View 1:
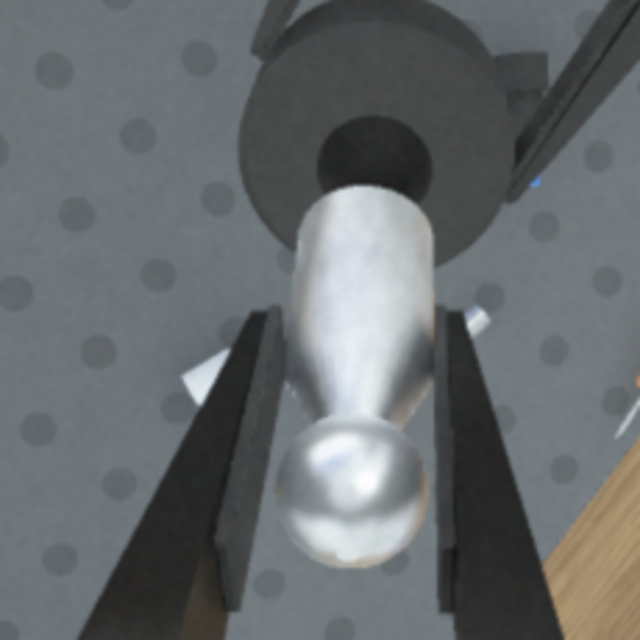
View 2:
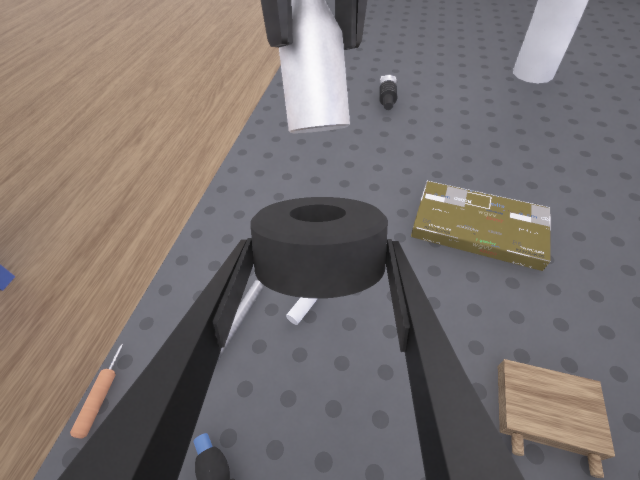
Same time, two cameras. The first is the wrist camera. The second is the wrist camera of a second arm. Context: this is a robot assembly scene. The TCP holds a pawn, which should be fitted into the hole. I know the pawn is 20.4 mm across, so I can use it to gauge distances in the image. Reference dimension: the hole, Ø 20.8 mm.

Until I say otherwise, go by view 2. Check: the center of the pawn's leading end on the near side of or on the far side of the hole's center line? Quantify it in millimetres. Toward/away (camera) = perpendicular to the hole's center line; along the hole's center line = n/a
2 mm to the near side
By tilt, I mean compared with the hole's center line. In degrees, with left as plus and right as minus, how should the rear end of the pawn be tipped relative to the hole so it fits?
-5°
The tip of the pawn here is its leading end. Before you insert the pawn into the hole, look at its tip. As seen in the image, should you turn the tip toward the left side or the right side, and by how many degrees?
The left side, 5 degrees
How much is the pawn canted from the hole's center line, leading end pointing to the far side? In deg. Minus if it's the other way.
-9
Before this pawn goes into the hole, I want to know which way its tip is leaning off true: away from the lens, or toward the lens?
Toward the lens
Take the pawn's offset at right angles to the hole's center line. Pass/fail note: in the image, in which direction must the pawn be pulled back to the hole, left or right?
Left
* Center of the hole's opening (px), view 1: [374, 170]
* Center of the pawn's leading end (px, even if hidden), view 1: [365, 239]
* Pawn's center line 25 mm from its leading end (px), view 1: [359, 354]
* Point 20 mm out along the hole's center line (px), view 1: [369, 222]
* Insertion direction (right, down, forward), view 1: [0.03, -0.55, 0.83]
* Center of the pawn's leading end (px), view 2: [319, 129]
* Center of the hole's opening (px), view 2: [317, 212]
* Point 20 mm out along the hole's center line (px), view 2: [316, 157]
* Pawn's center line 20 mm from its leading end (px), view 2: [312, 65]
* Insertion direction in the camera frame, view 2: [0.02, 0.93, 0.37]
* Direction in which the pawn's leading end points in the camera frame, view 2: [0.11, 0.97, 0.23]
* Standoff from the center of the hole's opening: 29 mm
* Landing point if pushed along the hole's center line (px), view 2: [320, 214]
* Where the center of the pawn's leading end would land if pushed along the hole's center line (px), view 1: [373, 160]
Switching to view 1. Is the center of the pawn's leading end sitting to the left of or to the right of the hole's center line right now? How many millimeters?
0 mm
